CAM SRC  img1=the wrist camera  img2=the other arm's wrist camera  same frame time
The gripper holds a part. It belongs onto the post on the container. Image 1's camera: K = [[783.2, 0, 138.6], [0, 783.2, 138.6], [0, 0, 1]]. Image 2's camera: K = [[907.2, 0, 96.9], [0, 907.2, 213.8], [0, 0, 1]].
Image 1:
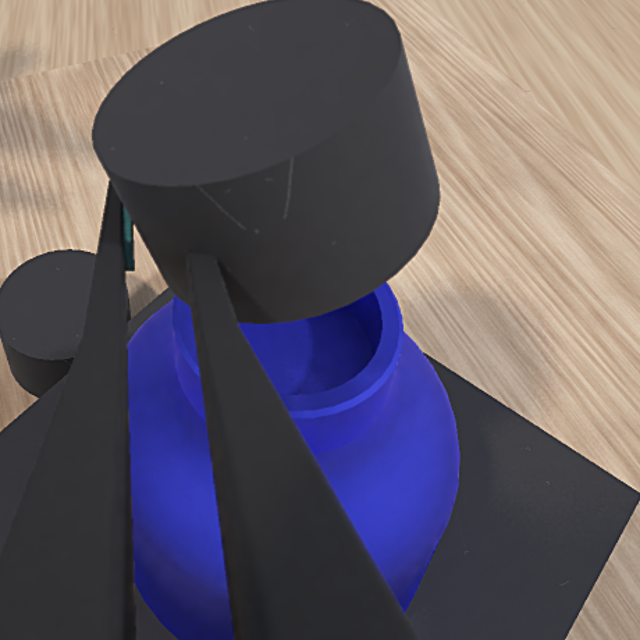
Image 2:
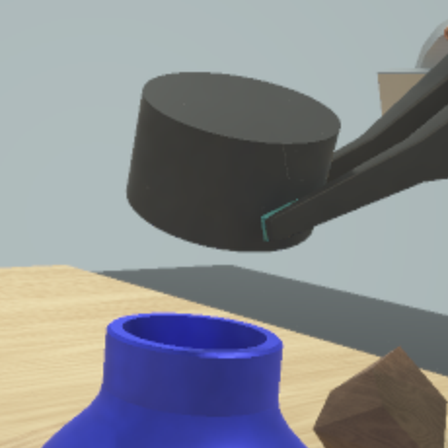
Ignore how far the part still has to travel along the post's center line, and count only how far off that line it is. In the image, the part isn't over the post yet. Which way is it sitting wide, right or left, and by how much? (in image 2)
Right, 4 mm
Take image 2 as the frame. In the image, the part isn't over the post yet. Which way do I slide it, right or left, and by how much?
Left, 4 mm
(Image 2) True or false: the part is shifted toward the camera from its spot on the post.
False
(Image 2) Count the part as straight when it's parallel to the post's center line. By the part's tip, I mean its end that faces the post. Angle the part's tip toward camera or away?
toward
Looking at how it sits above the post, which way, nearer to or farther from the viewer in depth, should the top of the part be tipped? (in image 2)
Away from the viewer
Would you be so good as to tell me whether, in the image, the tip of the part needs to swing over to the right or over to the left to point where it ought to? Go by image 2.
It needs to swing 7° over to the right.
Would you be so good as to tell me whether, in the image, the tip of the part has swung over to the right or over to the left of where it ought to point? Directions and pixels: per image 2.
It has swung 7° over to the left.
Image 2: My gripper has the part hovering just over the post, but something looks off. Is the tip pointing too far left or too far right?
Too far left.
